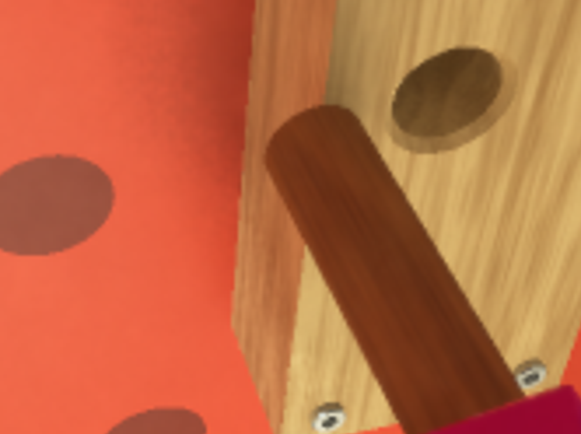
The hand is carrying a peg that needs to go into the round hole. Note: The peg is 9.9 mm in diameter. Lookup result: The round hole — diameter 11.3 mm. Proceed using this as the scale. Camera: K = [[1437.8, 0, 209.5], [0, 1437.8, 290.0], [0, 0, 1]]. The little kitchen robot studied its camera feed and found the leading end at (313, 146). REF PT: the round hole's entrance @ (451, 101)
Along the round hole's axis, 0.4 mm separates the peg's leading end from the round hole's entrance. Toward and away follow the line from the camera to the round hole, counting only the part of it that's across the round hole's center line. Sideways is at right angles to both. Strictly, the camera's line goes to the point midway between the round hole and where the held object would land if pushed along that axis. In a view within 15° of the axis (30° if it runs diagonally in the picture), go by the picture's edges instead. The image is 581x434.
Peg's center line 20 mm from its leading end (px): (397, 296)
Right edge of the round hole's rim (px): (505, 72)
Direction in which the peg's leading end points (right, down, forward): [-0.31, -0.71, 0.63]
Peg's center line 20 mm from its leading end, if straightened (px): (388, 302)
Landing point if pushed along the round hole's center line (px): (312, 143)
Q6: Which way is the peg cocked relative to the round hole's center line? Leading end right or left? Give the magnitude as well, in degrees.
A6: Left, 3°
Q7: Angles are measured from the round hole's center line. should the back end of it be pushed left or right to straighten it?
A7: left
